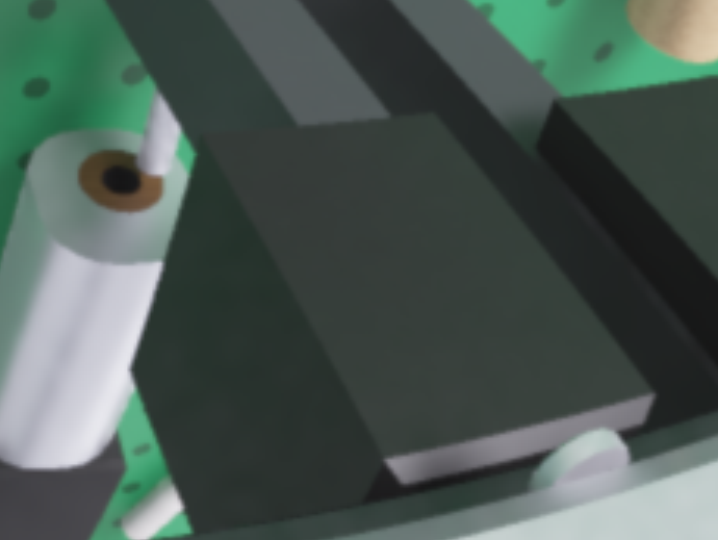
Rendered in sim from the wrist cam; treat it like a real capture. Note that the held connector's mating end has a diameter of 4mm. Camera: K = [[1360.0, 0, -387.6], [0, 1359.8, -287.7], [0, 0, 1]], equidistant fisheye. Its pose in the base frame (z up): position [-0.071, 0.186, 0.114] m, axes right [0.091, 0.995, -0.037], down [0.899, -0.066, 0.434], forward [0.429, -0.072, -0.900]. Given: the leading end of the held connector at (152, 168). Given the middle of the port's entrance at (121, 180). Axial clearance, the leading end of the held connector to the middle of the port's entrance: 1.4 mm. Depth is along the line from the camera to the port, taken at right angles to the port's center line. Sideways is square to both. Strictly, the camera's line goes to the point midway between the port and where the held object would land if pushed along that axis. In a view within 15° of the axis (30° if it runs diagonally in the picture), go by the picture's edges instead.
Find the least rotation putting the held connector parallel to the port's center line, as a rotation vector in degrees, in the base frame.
[1, 7, 0]
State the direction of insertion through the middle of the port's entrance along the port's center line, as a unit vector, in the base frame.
[0.99, -0.10, 0.00]
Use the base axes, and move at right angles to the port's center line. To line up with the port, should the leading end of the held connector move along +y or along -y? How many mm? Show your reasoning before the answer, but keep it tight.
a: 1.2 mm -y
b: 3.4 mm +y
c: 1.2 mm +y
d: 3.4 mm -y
Move right ≈ -2.9 mm, along [0.09, 0.88, 0.47]
Move farther from the camera ≈ -1.8 mm, along [0.05, 0.47, -0.88]
y: -2.9 × 0.88 + -1.8 × 0.47 = -3.4 mm
So: d
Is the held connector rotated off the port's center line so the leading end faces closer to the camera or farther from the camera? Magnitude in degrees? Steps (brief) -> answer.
If it were straight, the held connector would be seen about 49° from end-on
It's seen about 55° from end-on
Its back end leans 55 - 49 = 6° farther from the camera, so its leading end points closer to the camera
So: 6° closer
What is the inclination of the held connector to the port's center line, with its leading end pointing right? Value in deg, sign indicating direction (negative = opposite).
3
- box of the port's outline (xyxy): [100, 165, 141, 195]
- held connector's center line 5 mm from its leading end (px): (161, 132)
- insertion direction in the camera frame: [-0.01, 0.90, 0.43]
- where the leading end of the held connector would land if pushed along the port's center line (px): (149, 177)
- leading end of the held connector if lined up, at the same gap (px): (124, 171)
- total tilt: 7°
